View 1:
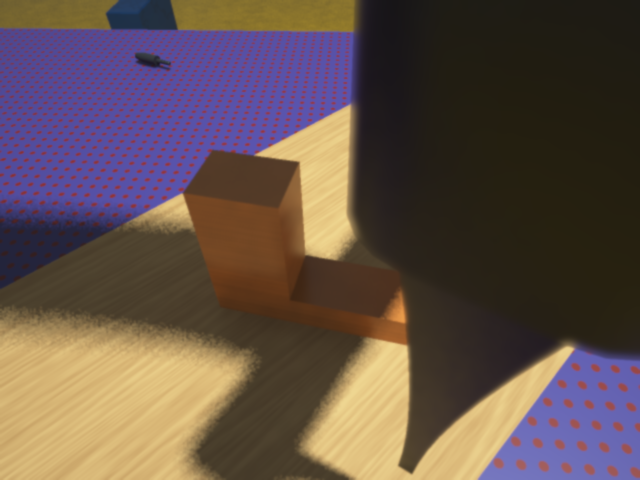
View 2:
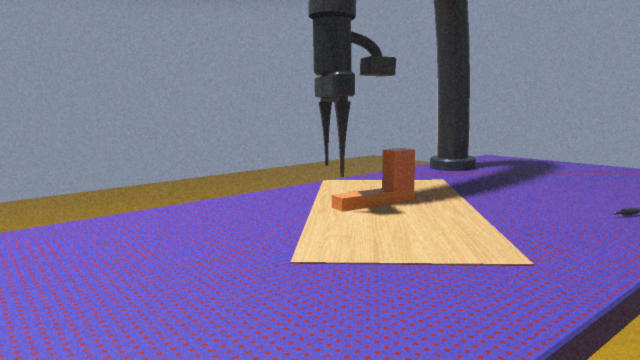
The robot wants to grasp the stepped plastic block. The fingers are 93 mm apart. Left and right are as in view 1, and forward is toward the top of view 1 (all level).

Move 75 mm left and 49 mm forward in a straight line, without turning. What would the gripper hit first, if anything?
Nothing
